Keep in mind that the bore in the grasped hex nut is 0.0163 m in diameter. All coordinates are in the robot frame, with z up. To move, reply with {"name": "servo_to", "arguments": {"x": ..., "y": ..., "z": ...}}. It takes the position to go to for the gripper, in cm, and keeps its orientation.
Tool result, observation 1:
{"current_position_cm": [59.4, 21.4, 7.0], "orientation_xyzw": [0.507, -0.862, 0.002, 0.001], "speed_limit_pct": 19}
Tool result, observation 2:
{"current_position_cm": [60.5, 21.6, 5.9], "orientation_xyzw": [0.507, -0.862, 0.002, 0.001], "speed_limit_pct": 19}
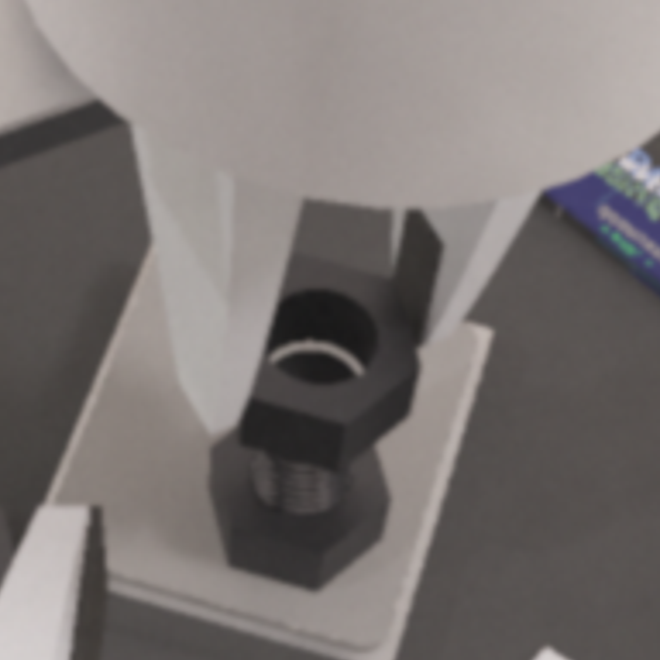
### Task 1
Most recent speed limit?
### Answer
19%
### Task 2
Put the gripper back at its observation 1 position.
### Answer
{"name": "servo_to", "arguments": {"x": 59.4, "y": 21.4, "z": 7.0}}
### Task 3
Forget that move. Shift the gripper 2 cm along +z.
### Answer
{"name": "servo_to", "arguments": {"x": 60.5, "y": 21.6, "z": 7.9}}
